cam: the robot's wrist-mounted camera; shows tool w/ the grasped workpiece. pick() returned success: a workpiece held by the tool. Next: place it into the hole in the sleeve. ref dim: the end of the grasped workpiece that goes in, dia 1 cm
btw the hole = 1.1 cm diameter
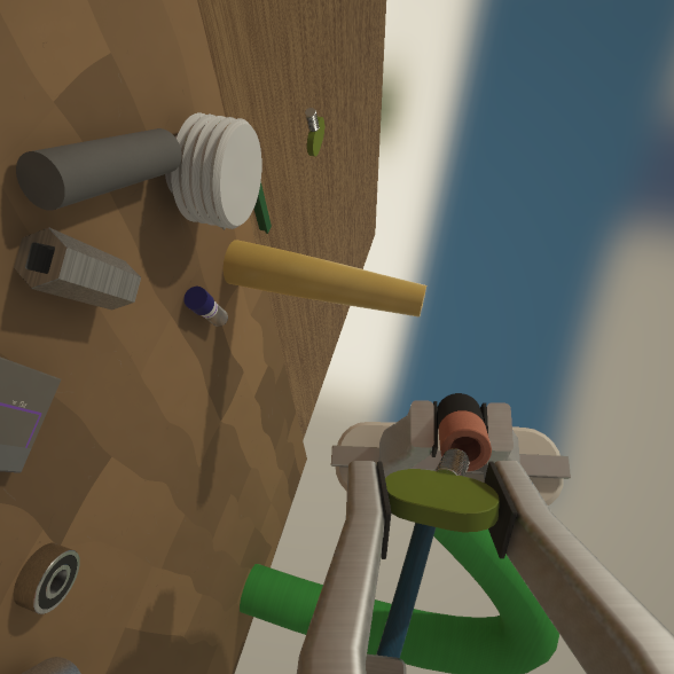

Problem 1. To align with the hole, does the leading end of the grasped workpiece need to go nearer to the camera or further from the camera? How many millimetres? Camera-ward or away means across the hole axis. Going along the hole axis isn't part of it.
Nearer, 3 mm

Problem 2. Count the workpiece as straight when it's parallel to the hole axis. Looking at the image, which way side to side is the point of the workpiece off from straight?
Right

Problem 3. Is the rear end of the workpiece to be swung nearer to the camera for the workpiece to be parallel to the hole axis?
No

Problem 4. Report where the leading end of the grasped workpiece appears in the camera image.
(456, 460)

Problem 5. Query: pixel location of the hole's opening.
(465, 451)

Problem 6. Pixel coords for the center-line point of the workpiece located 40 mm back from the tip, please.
(432, 510)

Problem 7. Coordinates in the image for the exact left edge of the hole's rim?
(450, 452)

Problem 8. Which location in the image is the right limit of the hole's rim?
(481, 449)

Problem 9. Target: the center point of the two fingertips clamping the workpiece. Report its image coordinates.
(431, 483)

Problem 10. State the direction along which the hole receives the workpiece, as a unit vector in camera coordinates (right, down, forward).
[0.17, -0.33, 0.93]

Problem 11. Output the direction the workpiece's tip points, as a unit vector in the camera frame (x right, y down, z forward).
[0.42, -0.16, 0.89]

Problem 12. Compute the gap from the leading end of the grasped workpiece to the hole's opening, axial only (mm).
2 mm

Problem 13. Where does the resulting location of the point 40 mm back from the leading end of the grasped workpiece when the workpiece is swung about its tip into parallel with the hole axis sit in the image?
(467, 535)

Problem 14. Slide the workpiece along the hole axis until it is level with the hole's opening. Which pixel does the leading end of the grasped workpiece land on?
(455, 458)
